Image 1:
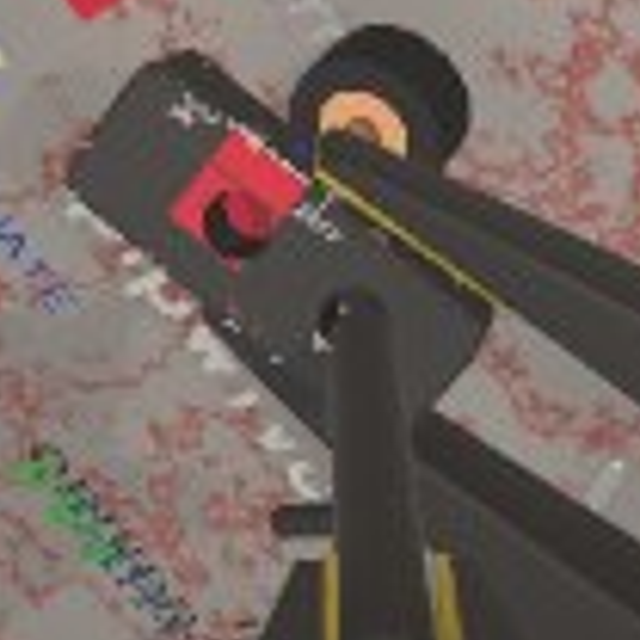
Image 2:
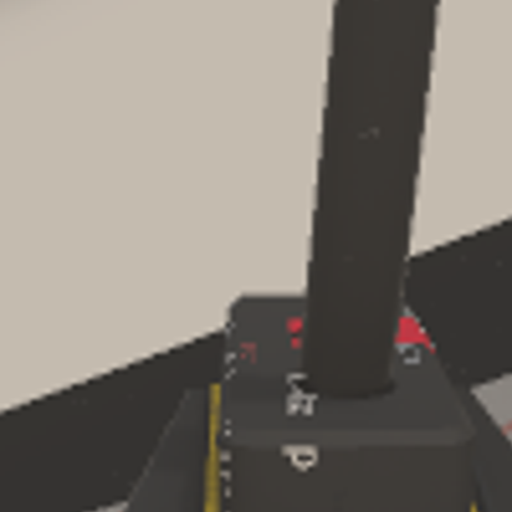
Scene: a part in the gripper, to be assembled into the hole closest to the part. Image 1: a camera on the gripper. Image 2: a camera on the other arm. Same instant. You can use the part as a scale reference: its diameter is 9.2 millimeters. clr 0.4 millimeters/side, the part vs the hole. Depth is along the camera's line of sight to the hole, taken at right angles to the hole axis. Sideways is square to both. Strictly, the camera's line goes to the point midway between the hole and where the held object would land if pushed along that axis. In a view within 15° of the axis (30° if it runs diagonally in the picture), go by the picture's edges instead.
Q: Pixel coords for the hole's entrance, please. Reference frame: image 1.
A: [354, 322]
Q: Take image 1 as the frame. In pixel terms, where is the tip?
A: [363, 339]
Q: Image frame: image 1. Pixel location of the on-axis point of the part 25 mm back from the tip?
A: [368, 417]
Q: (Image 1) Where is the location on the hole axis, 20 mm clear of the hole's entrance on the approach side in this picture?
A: [324, 370]
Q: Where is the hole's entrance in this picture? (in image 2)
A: [347, 384]
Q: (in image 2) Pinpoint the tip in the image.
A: [345, 370]
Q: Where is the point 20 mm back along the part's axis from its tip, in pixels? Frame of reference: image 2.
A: [368, 172]
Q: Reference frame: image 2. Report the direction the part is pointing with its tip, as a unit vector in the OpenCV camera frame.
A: [-0.08, 0.94, 0.34]
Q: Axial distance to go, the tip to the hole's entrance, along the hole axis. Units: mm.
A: 2.1 mm
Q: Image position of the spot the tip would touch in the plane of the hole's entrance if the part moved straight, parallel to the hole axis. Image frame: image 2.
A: [344, 391]
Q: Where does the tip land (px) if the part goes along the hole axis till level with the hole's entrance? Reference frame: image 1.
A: [365, 334]
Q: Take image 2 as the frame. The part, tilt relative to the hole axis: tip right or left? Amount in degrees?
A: 5° left
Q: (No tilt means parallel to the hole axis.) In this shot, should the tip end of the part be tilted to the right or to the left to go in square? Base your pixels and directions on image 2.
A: It should be tilted to the right.
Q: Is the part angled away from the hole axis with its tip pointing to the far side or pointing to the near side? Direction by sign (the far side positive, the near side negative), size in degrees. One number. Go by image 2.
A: 11
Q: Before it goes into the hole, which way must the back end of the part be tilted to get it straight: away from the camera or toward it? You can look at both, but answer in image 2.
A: The back end must be tilted 11° away from the camera.
